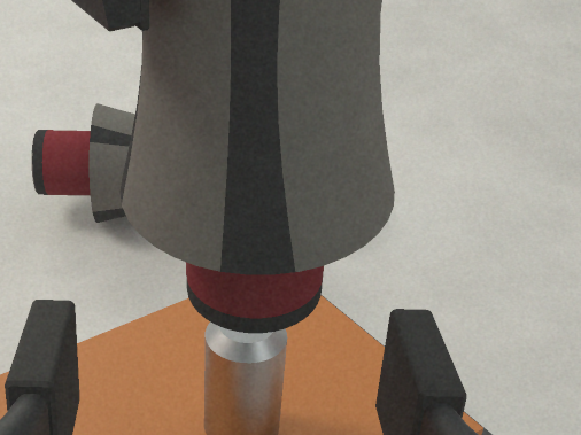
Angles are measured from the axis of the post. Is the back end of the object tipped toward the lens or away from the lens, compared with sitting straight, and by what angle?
Toward the lens, 4°
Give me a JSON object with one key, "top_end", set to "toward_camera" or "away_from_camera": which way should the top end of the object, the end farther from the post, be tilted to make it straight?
{"top_end": "away_from_camera"}
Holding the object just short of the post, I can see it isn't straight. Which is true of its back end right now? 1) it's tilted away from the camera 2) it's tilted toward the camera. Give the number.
2
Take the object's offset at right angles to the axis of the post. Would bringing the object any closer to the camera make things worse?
Yes
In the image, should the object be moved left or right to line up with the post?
Left
